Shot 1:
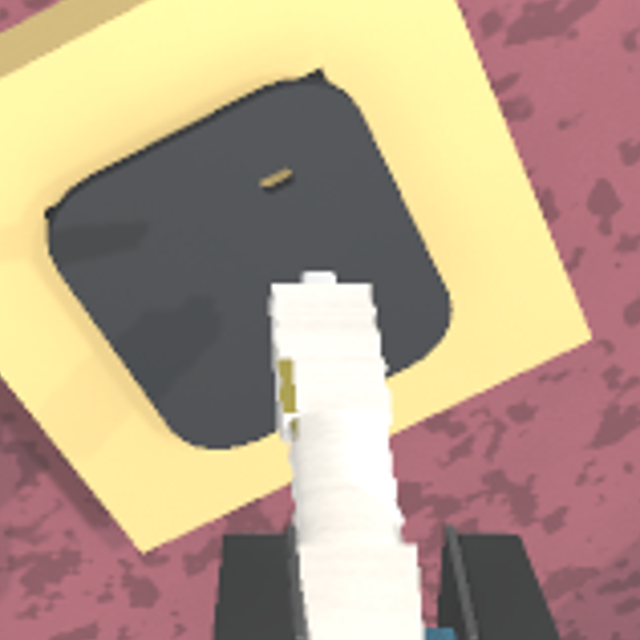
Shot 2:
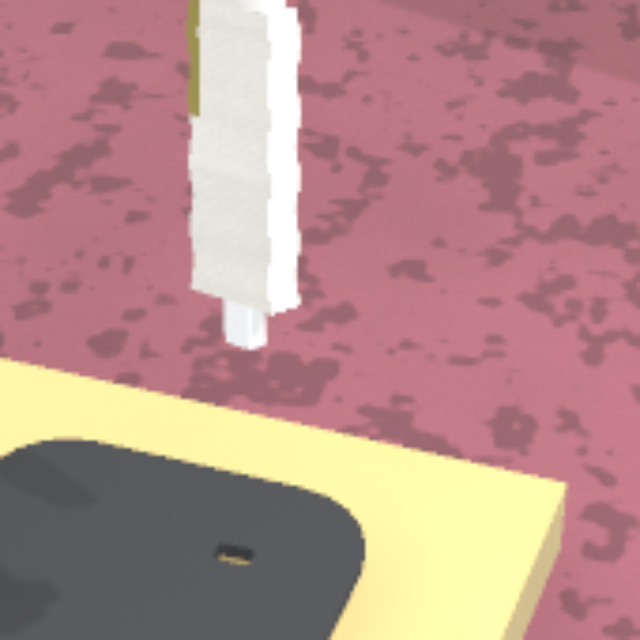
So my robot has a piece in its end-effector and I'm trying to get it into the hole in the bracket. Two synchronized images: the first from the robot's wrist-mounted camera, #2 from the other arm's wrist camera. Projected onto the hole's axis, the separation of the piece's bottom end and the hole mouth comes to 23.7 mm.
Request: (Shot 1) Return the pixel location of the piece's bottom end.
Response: (318, 281)
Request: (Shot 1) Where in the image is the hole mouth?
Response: (277, 181)
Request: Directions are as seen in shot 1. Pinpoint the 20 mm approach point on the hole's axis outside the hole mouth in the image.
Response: (319, 281)
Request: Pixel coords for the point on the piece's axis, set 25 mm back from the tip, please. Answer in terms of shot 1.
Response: (332, 394)
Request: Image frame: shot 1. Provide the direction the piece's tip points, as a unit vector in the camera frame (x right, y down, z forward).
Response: [0.00, -0.50, 0.86]
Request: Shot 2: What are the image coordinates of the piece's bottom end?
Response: (244, 343)
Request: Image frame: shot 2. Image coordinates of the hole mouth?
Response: (233, 554)
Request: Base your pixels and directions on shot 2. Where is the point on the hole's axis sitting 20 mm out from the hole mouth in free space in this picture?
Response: (231, 394)
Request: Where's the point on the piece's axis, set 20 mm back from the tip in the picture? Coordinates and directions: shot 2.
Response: (243, 132)
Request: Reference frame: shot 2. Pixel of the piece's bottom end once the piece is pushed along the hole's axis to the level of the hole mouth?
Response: (246, 533)
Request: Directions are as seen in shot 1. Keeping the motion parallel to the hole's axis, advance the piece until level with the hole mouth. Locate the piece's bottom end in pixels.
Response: (268, 161)
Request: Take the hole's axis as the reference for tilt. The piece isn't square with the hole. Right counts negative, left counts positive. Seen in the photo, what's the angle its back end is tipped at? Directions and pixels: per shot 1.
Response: 7°
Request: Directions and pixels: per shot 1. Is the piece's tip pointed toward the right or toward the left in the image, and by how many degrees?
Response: Toward the right, 7°
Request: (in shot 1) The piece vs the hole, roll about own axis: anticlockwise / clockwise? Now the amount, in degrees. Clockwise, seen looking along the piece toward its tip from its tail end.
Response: Can't tell exactly from this view: probably between 50 degrees clockwise and 17 degrees clockwise. A closer look or another angle would help.
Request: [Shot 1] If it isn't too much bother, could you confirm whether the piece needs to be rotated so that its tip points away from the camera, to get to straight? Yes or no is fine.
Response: No
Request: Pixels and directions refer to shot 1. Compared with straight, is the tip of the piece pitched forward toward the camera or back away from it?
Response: The tip is pitched back away from the camera.
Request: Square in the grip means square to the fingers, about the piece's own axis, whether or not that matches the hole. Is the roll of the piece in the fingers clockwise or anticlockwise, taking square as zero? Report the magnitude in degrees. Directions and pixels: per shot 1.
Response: Can't tell exactly from this view: probably between 29 degrees clockwise and 4 degrees anticlockwise. I'd look again from closer, or from another side.
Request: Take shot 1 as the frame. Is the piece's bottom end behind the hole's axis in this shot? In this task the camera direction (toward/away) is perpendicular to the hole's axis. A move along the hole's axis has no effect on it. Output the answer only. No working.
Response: no
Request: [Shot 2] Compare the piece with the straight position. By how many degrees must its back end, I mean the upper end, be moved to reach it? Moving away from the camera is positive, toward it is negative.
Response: -17°
